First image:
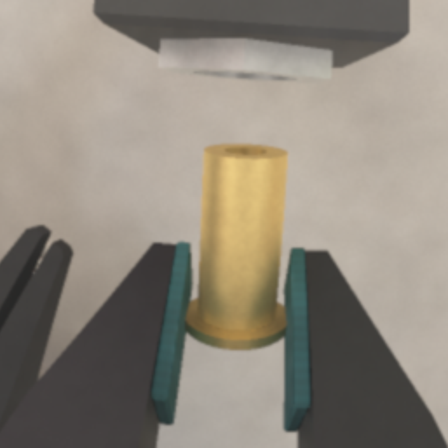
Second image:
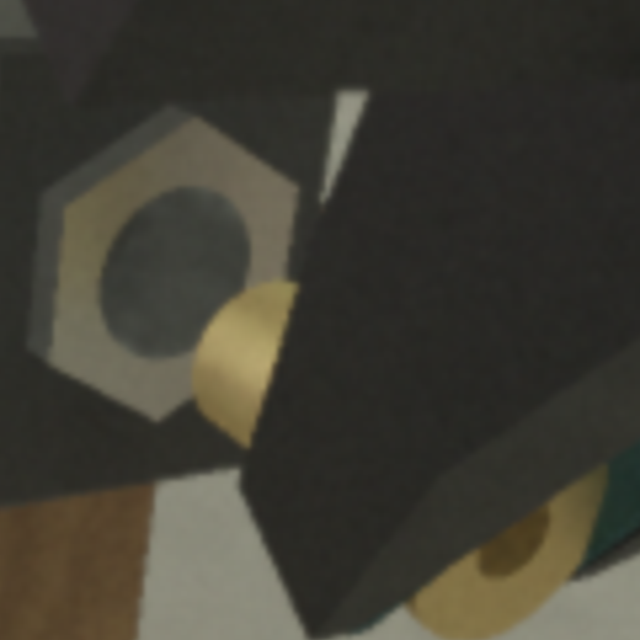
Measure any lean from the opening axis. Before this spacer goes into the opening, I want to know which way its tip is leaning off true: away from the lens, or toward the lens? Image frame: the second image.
Toward the lens
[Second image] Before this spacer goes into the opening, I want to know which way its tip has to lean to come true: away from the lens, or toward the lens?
Away from the lens
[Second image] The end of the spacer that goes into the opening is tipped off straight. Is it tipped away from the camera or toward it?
toward
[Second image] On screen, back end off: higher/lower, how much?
Lower, 4°
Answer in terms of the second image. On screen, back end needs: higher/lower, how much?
Higher, 4°
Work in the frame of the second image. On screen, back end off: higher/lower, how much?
Lower, 4°
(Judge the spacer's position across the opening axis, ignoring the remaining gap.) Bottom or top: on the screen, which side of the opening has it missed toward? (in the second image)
bottom
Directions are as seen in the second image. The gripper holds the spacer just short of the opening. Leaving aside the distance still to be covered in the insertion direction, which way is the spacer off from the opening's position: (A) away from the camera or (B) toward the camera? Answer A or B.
A
